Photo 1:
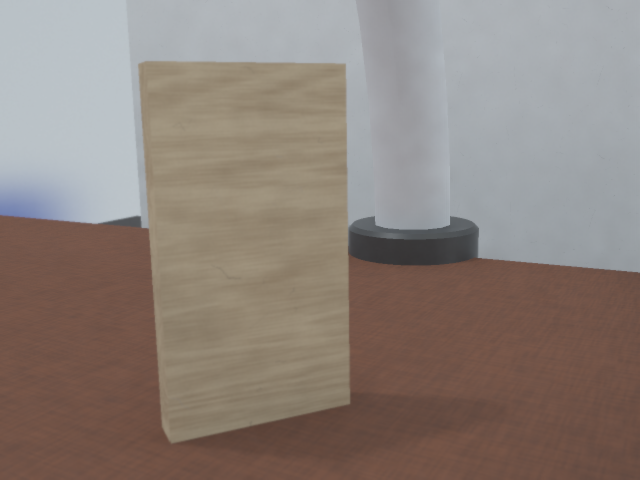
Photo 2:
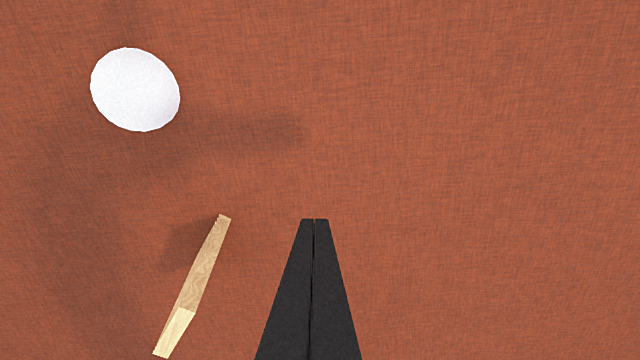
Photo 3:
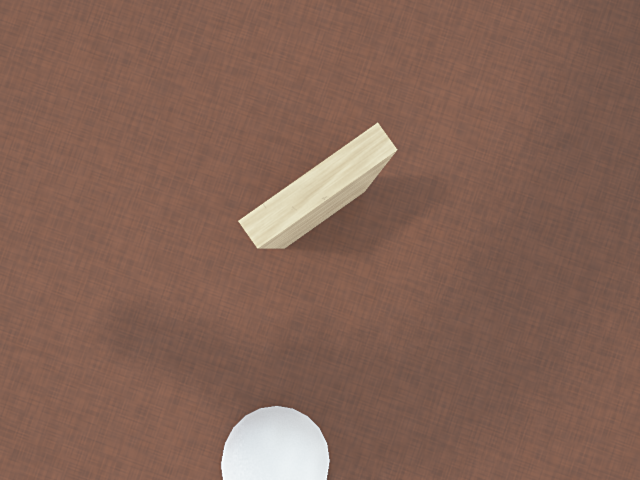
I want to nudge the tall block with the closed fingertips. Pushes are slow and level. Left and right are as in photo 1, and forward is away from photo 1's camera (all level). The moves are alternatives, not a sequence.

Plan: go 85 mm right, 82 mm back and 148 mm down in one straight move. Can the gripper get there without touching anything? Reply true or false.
false

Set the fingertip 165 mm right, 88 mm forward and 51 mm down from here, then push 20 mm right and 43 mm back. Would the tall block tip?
Yes.

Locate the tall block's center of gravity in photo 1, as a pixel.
[252, 248]
